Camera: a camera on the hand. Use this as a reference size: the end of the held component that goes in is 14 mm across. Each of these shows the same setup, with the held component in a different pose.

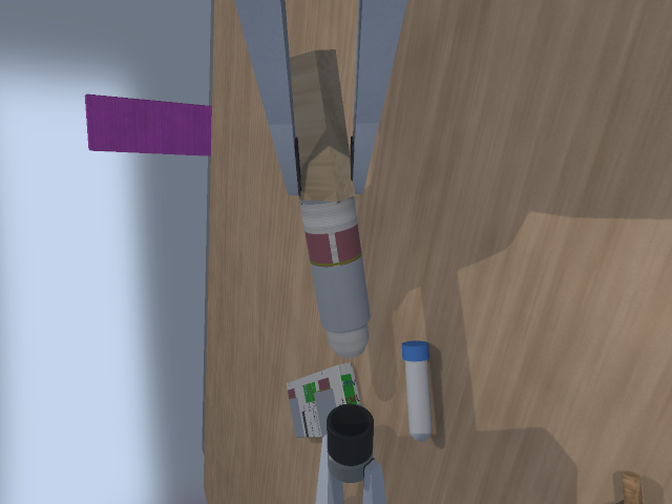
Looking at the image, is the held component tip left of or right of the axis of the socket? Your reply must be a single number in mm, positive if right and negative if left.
0

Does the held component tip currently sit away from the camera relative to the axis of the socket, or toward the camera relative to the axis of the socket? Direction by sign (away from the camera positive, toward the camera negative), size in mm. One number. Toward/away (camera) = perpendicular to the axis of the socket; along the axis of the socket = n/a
2

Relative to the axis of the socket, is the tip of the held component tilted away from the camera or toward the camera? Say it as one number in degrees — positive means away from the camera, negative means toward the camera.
-5

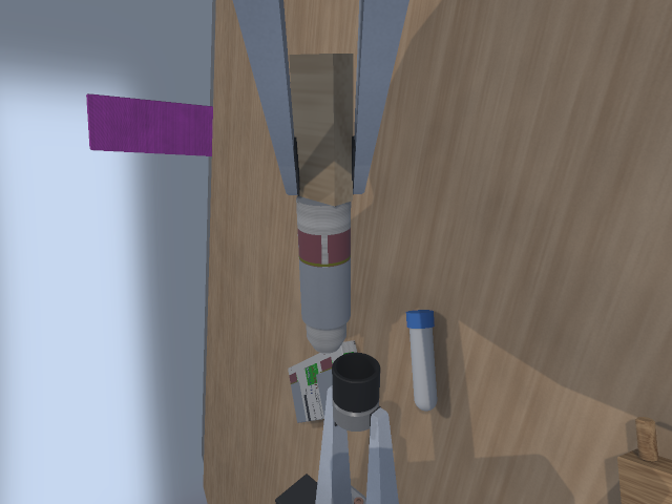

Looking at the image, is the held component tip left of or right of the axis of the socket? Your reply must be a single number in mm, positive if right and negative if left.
-10

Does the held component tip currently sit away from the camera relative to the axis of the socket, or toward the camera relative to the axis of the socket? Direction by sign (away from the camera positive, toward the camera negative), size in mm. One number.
1

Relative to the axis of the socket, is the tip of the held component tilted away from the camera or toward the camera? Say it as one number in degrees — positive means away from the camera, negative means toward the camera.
0

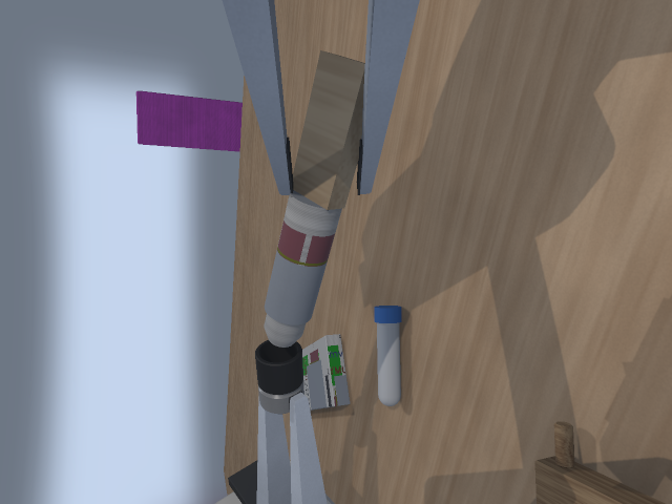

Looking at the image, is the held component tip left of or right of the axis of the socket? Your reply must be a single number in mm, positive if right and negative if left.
1

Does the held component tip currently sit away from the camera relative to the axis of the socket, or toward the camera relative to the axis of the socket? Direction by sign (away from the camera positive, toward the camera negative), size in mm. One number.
-4

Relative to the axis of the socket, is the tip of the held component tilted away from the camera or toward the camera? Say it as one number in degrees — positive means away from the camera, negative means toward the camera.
4

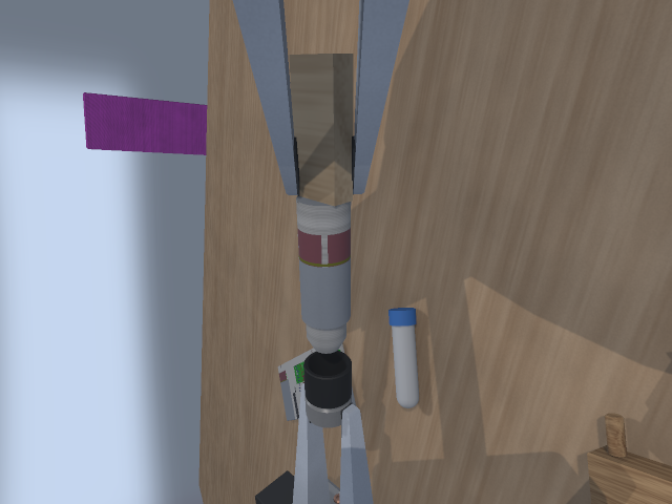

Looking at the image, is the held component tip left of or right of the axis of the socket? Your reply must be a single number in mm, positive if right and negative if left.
0

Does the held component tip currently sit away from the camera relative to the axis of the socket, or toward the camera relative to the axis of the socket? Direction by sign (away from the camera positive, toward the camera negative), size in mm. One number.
0

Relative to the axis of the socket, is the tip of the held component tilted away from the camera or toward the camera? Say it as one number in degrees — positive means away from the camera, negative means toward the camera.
0

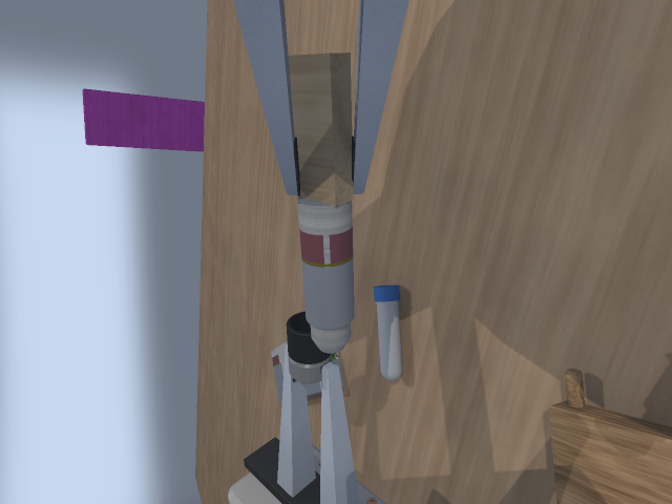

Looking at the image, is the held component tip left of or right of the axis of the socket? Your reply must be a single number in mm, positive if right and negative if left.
8

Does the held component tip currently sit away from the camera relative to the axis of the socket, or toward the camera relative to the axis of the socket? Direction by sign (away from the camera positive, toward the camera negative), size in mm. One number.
-16

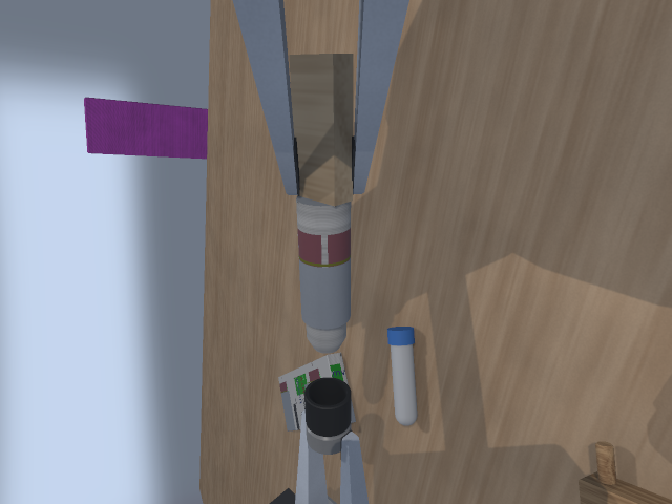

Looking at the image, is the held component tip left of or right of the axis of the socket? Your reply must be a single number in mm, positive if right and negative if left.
0

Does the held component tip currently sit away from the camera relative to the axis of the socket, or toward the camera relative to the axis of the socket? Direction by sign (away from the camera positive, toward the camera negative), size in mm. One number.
0

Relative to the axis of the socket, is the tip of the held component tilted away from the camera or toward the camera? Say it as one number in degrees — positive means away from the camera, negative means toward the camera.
0

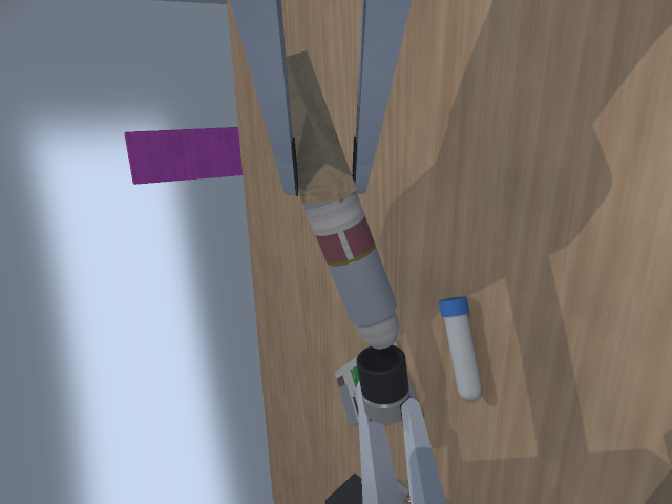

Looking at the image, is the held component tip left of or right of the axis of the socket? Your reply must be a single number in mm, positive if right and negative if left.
2

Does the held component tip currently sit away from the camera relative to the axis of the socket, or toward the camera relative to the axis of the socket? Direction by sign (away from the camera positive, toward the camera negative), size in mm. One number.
0

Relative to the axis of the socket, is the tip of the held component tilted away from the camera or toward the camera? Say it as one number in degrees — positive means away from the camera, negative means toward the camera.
-1

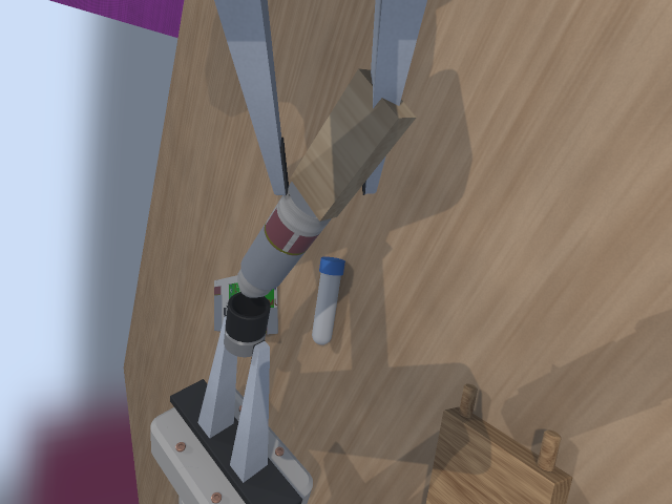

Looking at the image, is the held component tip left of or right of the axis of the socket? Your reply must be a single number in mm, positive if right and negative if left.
-1

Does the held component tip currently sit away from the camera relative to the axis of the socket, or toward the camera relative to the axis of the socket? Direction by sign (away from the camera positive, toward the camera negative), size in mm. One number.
-4

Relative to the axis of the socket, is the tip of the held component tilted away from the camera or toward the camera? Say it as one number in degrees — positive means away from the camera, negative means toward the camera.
16
